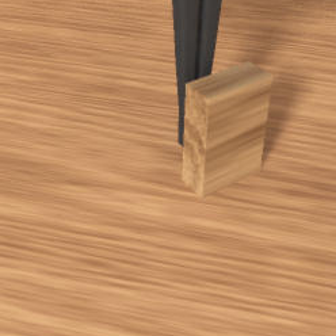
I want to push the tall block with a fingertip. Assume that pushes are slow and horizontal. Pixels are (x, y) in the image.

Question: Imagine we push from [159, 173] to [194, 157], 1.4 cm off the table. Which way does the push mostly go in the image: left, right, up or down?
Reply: right

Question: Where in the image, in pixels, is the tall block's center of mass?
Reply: [225, 130]

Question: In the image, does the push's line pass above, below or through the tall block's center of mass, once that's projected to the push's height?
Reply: Above it

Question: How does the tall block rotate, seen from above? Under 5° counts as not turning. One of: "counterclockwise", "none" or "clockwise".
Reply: clockwise
